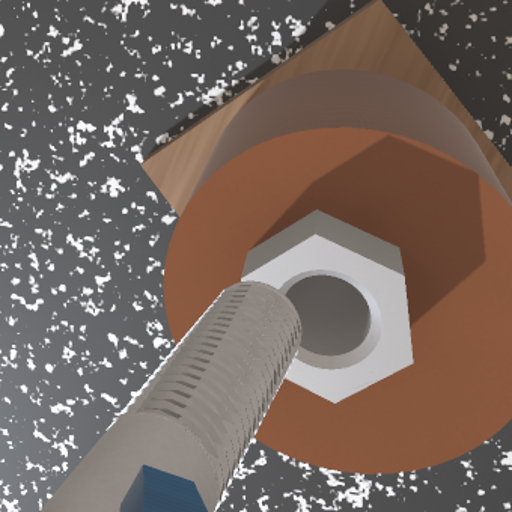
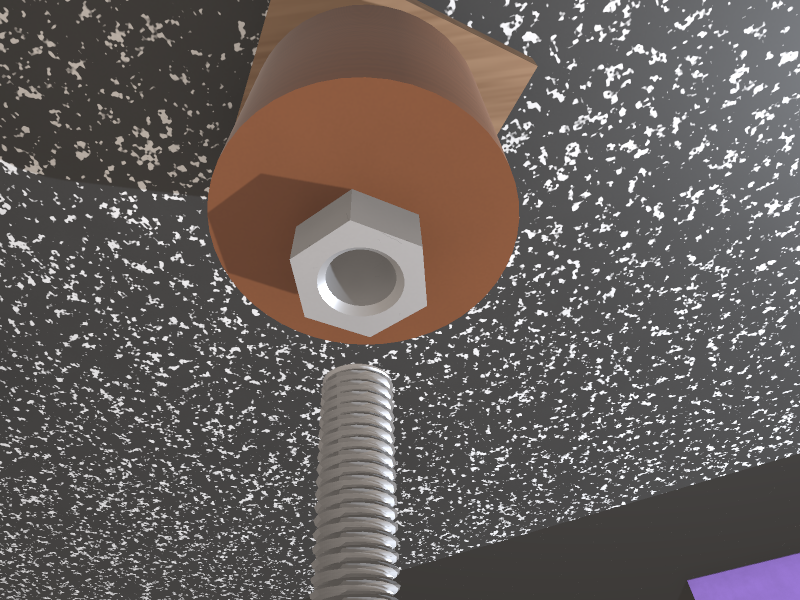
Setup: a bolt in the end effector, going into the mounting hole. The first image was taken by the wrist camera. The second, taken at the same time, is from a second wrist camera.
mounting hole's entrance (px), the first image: (325, 320)
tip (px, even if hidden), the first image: (257, 323)
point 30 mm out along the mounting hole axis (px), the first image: (323, 406)
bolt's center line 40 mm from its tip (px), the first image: (183, 434)
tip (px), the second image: (357, 381)
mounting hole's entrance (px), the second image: (360, 283)
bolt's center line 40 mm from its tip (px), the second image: (355, 574)
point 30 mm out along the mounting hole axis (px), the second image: (358, 379)
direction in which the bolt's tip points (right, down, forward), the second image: [-0.03, -0.76, 0.65]
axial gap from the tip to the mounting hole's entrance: 19 mm
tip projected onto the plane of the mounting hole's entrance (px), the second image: (359, 325)
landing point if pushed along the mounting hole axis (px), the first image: (265, 279)
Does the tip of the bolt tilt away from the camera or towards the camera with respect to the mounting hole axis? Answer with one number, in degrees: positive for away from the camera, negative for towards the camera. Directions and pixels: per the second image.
-9.9
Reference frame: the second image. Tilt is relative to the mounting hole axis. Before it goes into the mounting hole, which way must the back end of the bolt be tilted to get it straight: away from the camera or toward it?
The back end must be tilted 9.9° toward the camera.
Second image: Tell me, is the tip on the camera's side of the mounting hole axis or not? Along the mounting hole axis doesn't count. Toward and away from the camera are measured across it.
no
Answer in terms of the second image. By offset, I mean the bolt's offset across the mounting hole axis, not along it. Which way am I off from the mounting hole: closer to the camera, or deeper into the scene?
Deeper into the scene.
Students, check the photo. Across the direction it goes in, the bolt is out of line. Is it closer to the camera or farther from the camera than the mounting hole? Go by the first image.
Closer
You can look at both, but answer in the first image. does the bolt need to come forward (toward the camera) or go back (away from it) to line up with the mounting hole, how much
back, 6 mm
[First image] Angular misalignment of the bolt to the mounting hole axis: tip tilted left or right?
right
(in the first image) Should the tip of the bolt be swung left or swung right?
It should be swung left.
